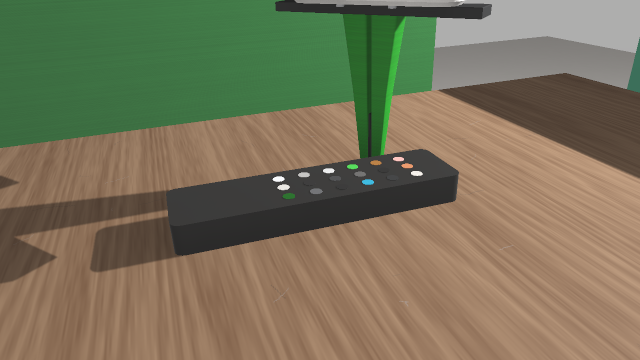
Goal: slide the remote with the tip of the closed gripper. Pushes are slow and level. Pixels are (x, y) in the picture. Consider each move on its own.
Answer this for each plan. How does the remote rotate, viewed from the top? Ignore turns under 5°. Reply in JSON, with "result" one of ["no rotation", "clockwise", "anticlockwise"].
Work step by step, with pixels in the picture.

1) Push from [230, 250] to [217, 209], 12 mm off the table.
Center of mass: [316, 195]
Looking along the push, its line passes 59 mm left of the center of mass.
Pushing on the left turns it clockwise.
Answer: {"result": "clockwise"}

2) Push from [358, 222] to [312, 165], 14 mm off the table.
Center of mass: [316, 195]
Looking along the push, its line passes 8 mm right of the center of mass.
Pushing on the right turns it counterclockwise.
Answer: {"result": "anticlockwise"}

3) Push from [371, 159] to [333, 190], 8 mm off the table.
Center of mass: [316, 195]
Looking along the push, its line passes 5 mm left of the center of mass.
Pushing on the left turns it clockwise.
Answer: {"result": "clockwise"}

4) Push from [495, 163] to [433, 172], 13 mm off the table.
Center of mass: [316, 195]
The line of the push goes through the center of mass.
That leaves almost no lever to turn it.
Answer: {"result": "no rotation"}

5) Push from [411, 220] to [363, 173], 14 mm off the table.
Center of mass: [316, 195]
Looking along the push, its line passes 34 mm right of the center of mass.
Pushing on the right turns it counterclockwise.
Answer: {"result": "anticlockwise"}

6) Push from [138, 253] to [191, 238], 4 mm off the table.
Center of mass: [316, 195]
The line of the push goes through the center of mass.
That leaves almost no lever to turn it.
Answer: {"result": "no rotation"}
